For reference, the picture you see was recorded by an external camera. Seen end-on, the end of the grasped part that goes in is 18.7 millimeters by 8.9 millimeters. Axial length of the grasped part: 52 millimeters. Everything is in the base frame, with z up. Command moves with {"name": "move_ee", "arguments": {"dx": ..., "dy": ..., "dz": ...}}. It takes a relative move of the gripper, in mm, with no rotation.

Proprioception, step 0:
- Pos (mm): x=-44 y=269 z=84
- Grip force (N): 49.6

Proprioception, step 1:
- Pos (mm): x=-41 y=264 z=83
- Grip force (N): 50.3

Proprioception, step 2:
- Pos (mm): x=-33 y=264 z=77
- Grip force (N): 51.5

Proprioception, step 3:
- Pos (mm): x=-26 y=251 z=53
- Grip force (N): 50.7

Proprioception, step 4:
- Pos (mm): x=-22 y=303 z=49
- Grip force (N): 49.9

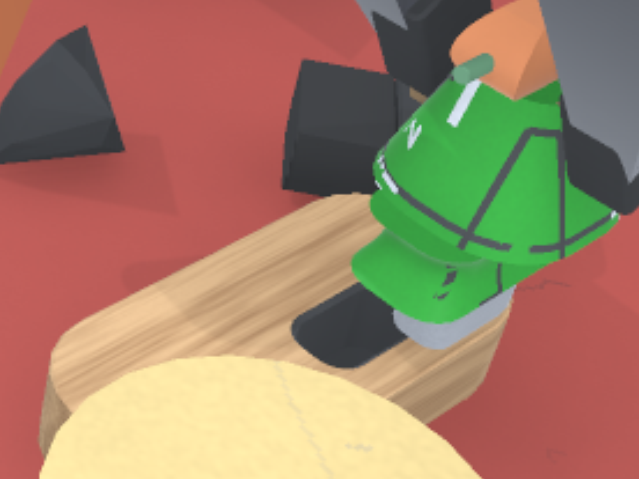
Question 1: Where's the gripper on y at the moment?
303

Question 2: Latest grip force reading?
49.9 N

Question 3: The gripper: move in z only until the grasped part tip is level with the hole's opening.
{"name": "move_ee", "arguments": {"dx": 0, "dy": 0, "dz": -1}}
